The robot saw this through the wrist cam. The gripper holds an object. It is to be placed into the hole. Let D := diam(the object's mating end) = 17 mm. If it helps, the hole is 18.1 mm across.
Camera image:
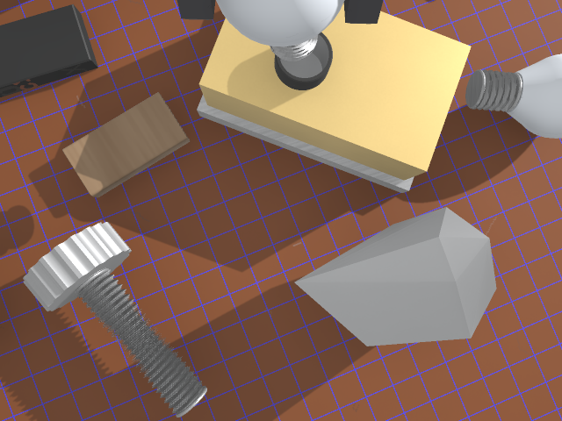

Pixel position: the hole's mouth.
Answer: (304, 53)
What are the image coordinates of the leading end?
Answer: (293, 38)
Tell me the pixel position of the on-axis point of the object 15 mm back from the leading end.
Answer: (289, 16)
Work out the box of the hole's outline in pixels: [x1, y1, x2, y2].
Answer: [279, 29, 328, 78]
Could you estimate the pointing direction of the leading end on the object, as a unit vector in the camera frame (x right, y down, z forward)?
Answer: [0.11, 0.06, 0.99]
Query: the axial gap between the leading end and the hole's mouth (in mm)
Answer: 10.8
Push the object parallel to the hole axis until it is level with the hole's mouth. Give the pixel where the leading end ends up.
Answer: (291, 51)
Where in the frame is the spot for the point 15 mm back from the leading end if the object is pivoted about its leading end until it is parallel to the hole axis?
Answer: (296, 16)
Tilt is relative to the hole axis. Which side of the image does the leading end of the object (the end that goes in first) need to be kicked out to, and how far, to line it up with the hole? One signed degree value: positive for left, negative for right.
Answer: 9°
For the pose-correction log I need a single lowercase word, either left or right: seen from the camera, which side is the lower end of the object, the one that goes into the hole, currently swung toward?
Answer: right
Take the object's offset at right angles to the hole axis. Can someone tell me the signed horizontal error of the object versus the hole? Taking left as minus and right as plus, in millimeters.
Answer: -4.8 mm
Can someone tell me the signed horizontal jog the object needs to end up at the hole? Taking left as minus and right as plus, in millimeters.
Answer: +4.8 mm
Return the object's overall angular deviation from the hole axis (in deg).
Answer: 9
